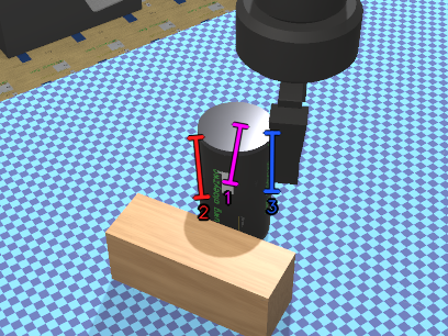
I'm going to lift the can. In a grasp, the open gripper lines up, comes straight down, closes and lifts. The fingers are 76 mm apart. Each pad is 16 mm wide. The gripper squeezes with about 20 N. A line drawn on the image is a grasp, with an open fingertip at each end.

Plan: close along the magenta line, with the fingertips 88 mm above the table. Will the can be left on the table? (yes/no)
no
